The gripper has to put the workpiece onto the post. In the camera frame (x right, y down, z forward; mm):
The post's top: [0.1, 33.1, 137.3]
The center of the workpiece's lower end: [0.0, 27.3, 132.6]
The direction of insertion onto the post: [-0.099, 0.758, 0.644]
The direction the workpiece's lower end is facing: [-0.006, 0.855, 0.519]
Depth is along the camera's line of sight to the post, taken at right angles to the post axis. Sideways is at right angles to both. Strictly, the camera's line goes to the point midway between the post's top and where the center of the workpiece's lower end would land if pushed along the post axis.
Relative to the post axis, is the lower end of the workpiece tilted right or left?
Right
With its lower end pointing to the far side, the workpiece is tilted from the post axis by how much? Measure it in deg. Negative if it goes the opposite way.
-8
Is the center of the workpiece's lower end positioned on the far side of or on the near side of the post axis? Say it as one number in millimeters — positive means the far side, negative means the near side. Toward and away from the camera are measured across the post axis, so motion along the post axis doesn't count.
0.0
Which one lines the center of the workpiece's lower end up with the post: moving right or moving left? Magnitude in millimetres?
0.9 mm right
